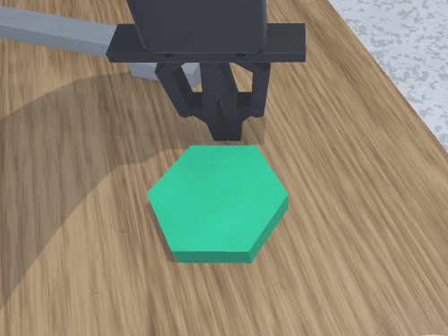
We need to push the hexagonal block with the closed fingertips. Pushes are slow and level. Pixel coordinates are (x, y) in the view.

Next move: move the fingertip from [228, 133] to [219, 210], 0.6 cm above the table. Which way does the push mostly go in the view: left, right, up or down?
down

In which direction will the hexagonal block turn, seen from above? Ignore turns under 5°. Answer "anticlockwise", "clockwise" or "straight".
straight
